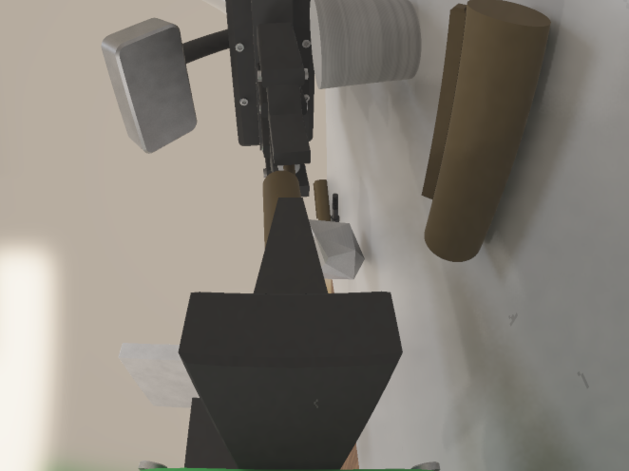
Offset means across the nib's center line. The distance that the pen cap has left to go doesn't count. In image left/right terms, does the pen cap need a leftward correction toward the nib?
No
